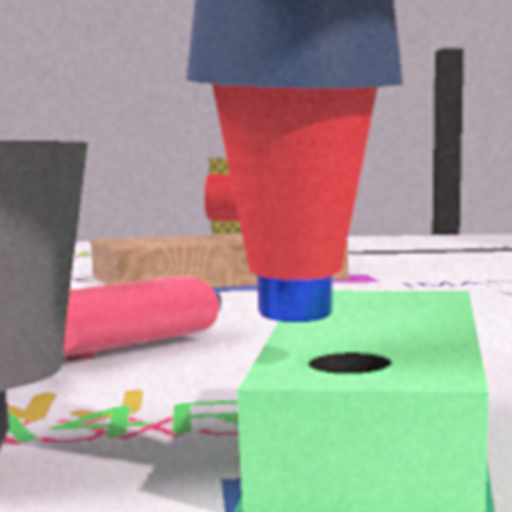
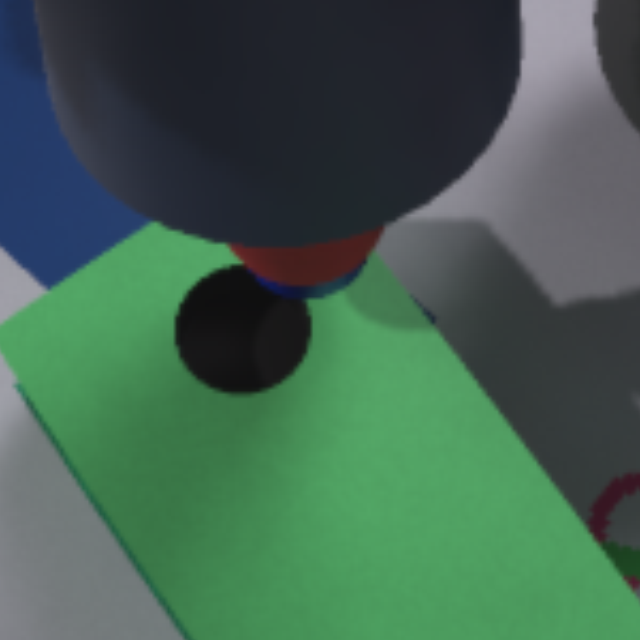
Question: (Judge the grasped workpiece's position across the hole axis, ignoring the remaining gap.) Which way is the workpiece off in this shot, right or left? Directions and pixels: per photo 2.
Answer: It's off to the right.

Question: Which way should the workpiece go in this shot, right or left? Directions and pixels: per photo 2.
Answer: It should go left.

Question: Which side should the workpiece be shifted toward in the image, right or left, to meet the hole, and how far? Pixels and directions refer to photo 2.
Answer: Left, 5.7 mm

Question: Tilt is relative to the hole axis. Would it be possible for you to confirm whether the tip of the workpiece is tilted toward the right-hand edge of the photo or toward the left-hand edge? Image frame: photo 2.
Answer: It is tilted toward the right-hand edge.

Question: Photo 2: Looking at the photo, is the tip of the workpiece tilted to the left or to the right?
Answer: To the right.

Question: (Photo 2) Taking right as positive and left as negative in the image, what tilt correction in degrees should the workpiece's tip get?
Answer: -3°

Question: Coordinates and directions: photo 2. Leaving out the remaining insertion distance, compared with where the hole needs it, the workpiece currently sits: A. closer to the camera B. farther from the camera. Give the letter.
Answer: B

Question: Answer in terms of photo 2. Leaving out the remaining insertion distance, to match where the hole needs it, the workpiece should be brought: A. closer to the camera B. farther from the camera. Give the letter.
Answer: A

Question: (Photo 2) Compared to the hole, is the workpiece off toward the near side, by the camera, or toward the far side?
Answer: Toward the far side, 4.4 mm.
